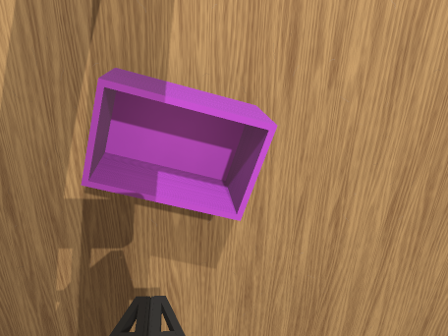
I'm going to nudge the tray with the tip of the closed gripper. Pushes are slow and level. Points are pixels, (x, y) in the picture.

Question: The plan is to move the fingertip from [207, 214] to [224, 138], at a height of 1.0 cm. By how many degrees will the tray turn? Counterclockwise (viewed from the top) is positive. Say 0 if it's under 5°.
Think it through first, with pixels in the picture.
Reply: In the picture, it goes mostly up.
The center of mass is at [176, 139]. Projected to the push's height, it's at [176, 134].
The push's line passes right of the center of mass.
Pushing up, right of the center of mass, turns it counterclockwise.
Answer: 31
